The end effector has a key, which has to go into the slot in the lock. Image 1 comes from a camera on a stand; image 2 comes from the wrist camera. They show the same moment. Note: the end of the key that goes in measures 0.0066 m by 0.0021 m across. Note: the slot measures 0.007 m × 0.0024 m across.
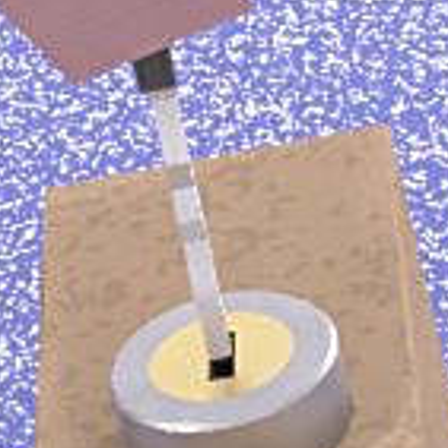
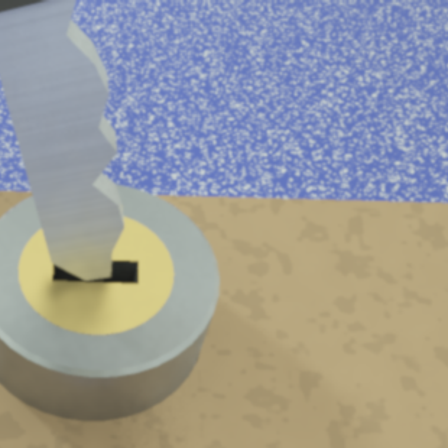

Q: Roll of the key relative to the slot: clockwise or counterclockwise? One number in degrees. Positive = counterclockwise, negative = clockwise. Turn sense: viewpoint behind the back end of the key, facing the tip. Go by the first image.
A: 5

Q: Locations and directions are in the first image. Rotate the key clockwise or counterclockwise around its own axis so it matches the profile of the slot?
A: Clockwise

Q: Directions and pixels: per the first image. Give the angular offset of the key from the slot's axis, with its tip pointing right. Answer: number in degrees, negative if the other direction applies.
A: -2

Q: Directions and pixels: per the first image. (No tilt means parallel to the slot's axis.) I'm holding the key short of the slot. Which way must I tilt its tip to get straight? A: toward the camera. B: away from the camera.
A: B

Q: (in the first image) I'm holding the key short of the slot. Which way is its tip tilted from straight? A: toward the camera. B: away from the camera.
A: A

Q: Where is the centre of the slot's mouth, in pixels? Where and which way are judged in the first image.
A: (221,356)

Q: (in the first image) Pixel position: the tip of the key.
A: (220,353)

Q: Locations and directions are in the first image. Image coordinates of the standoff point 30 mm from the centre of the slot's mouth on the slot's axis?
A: (145,61)

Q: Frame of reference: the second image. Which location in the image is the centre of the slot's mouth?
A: (95,271)

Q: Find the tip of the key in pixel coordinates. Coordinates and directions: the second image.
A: (97,268)

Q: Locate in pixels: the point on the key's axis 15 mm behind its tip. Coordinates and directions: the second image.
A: (68,134)

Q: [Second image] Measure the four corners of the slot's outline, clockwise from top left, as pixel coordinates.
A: (53,258), (138,261), (138,284), (52,281)

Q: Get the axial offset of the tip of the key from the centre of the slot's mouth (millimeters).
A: 0

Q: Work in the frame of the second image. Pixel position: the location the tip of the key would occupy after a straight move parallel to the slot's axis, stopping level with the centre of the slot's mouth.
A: (96,271)

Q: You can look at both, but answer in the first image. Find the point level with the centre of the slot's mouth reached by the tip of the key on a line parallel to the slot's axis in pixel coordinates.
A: (221,357)

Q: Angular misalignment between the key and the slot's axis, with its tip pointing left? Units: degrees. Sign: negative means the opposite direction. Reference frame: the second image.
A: -13

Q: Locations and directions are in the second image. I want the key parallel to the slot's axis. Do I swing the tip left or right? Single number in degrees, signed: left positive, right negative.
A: 13
